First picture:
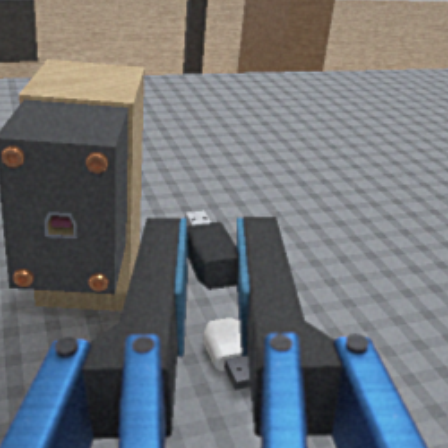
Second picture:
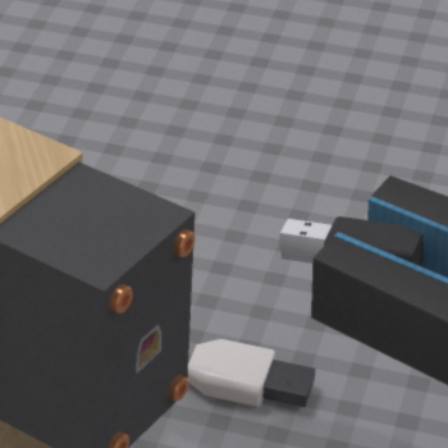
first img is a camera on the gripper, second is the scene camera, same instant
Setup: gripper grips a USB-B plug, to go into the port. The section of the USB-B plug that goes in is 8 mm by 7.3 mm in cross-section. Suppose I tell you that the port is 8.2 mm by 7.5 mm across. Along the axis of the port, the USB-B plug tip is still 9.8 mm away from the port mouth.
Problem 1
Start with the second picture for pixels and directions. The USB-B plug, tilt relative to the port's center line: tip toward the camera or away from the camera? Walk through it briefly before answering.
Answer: If it were straight, the USB-B plug would be seen about 67° from end-on
It's seen about 72° from end-on
Its rear end leans 72 - 67 = 5° away from the camera, so its tip points toward the camera
Final answer: toward
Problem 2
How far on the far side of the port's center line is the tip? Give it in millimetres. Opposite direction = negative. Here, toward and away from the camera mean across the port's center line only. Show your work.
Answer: The second picture: tip at [284, 237], port at [148, 347]
The first picture: tip at [195, 222], port at [60, 225]
Let g be the gap along the axis, d the offset away from the second picture's camera, and s the offset downward in the second picture
s ≈ -37.7 mm
In the second picture it looks 18.4 mm out along the axis: 0.91 g + 0.42 d + 0.02 s = 18.4
In the first picture it looks 37.2 mm across the axis (right is positive): 0.92 d - 0.4 s = 37.2
Solving: g = 10.0 mm, d = 24.0 mm
Final answer: 24.0
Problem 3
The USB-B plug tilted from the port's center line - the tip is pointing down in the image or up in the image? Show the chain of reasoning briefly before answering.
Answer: Tip at [284, 237]
30 mm back along its center line: [404, 254]
If it were straight, that would be at [392, 283]
The difference has a component of 31.3 px up in the image
At about 4.2 px/mm, that's 31.3 / 4.2 = 7.5 mm
Its rear end leans asin(7.5 / 30) = 14° that way, so its tip points down in the image
Final answer: down
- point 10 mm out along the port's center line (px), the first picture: [53, 242]
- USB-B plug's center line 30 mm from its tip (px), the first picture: [219, 267]
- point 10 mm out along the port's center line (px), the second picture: [184, 364]
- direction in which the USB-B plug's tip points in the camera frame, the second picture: [-0.89, -0.13, 0.44]
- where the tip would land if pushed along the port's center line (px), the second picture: [250, 222]
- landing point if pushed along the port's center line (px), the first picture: [196, 206]
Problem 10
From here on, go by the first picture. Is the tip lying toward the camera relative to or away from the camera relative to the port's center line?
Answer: toward
